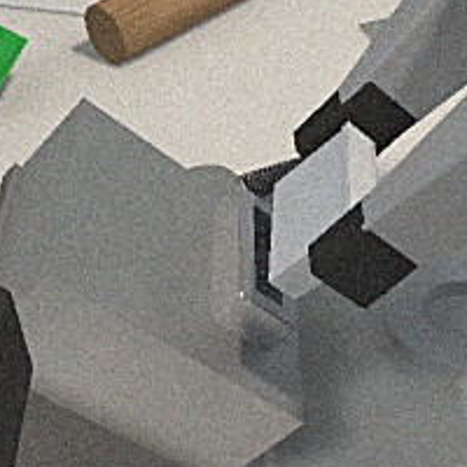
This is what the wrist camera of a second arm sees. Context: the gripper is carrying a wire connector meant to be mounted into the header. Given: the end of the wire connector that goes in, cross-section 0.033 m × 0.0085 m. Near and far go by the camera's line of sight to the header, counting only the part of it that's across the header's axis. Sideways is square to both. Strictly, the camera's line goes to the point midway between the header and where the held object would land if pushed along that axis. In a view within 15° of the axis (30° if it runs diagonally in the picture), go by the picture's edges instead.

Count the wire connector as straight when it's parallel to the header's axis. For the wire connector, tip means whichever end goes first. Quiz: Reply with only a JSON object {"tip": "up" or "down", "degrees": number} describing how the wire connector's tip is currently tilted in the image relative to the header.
{"tip": "up", "degrees": 3}

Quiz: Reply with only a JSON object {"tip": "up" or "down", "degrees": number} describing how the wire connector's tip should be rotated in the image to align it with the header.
{"tip": "down", "degrees": 3}

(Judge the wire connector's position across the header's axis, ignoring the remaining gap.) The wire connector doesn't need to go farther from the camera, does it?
Yes, it does.

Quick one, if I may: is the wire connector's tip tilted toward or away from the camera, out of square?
Away

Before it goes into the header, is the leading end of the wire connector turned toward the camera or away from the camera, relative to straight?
away

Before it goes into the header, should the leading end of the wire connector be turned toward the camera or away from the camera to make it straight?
toward
